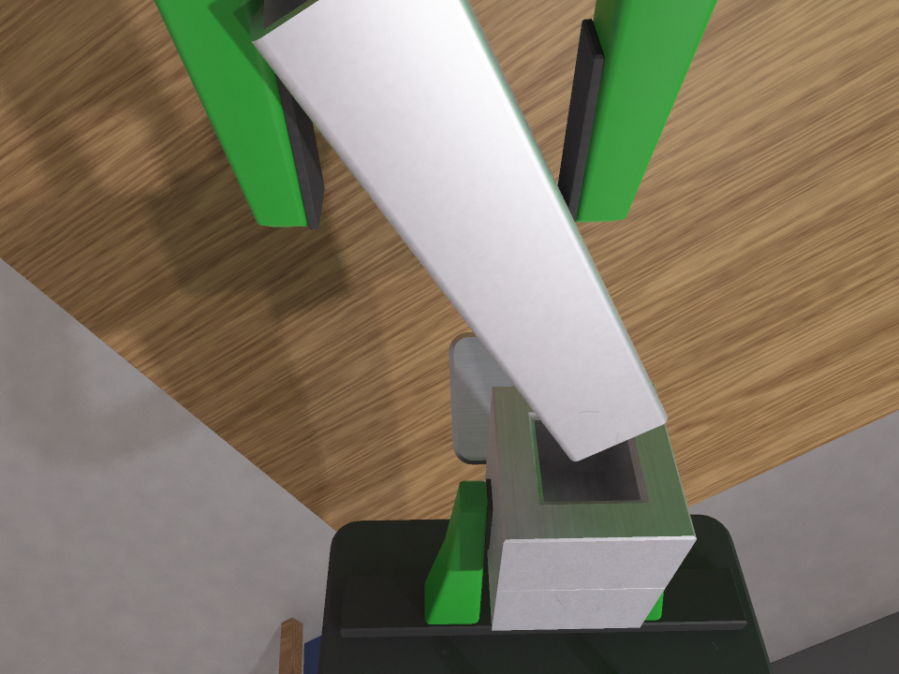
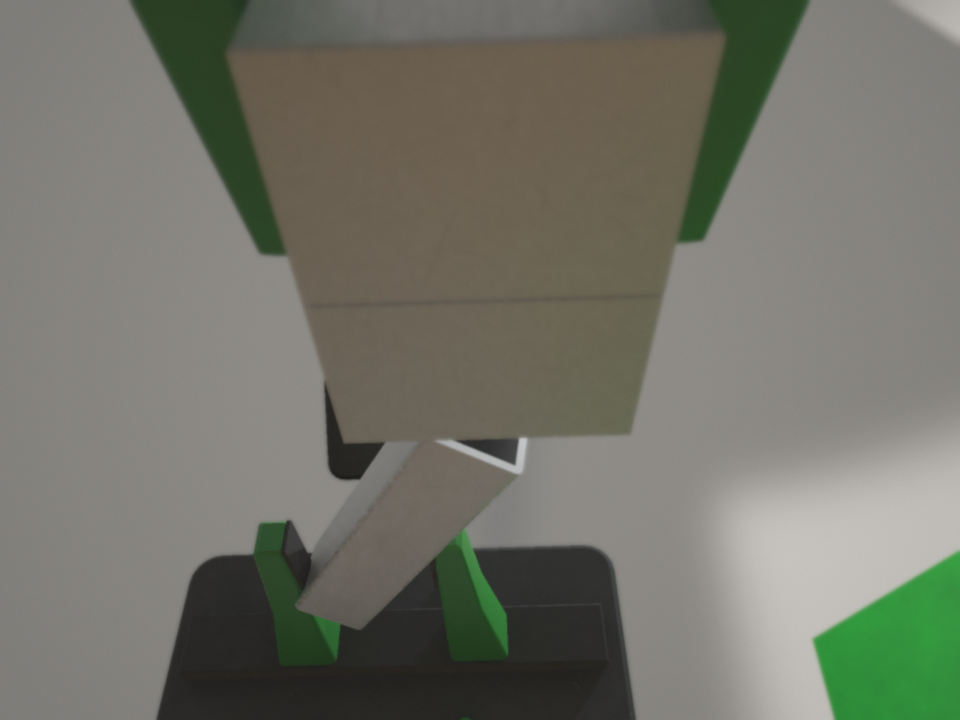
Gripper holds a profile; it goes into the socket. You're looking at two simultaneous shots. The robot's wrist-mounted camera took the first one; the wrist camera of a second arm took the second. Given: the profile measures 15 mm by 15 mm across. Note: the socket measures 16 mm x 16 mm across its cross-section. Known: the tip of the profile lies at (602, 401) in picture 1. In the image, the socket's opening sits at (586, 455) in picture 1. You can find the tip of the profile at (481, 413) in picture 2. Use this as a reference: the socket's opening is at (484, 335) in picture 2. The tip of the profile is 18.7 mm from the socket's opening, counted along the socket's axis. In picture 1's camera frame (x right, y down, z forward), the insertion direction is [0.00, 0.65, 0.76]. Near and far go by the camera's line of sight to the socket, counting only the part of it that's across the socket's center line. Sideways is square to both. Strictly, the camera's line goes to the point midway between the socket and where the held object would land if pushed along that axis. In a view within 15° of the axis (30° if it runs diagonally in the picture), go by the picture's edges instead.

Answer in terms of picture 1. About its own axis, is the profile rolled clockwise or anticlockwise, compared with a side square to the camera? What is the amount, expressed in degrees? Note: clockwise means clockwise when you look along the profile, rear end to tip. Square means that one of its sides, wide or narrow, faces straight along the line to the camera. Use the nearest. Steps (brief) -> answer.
Across its tip, its midline runs from (556, 422) to (649, 380)
Square to the camera, that would run from (558, 426) to (647, 376)
So it's rolled about 6° clockwise
Answer: 6° clockwise

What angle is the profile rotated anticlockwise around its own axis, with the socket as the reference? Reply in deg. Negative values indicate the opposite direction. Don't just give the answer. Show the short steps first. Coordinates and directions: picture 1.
Across its tip, its midline runs from (556, 422) to (649, 380)
Matched to the socket, that would run from (554, 415) to (652, 387)
So it's rolled about 10° anticlockwise
Answer: 10

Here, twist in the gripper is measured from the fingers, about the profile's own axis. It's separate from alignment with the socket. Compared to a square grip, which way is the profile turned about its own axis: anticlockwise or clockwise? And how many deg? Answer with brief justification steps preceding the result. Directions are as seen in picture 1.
Across its tip, its midline runs from (556, 422) to (649, 380)
Square in the fingers, that would run from (554, 414) to (652, 388)
So it's rolled about 11° anticlockwise
Answer: 11° anticlockwise

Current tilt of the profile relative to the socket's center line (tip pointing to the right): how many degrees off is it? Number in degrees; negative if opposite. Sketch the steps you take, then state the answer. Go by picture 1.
Tip at (602, 401)
50 mm back along its center line: (450, 150)
If it were straight, that would be at (692, 89)
The difference has a component of 212.4 px to the left
At about 10.5 px/mm, that's 212.4 / 10.5 = 20.2 mm
Its rear end leans asin(20.2 / 50) = 24° that way, so its tip points to the right
Answer: 24

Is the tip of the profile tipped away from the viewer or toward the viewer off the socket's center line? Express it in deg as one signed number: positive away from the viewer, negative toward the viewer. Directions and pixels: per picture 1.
12

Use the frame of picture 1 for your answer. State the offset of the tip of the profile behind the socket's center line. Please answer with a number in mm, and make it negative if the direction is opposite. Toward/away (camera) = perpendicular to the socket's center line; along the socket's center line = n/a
-2.1

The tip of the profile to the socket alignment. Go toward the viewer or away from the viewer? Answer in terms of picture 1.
away
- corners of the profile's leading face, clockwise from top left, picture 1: (542, 384), (630, 343), (670, 421), (571, 463)
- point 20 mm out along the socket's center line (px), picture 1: (605, 385)
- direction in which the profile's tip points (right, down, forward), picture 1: [0.45, 0.56, 0.70]
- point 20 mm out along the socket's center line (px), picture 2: (486, 430)
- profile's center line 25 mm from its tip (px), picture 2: (417, 491)
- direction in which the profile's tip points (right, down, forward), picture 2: [0.43, -0.57, -0.70]
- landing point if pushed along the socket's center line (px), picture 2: (478, 323)
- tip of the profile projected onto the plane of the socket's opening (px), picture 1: (583, 465)

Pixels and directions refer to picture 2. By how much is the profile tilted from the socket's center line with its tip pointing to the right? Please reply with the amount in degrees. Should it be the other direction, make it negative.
27

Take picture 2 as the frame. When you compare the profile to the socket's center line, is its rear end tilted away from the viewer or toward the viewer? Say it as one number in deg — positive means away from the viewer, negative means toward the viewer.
2

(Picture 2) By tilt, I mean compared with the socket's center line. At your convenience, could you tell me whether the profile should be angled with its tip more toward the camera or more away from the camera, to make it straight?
Away
